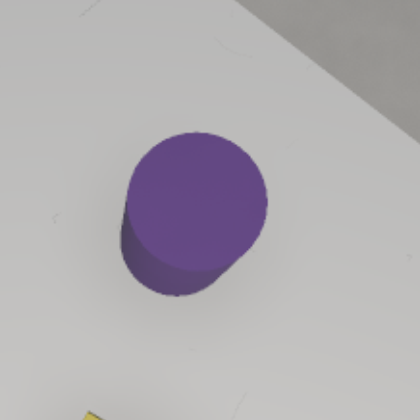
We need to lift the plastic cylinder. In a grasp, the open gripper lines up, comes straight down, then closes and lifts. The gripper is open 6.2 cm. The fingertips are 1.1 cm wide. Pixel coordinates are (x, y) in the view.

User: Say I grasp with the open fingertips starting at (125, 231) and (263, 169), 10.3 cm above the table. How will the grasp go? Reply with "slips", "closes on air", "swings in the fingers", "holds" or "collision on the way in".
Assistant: holds
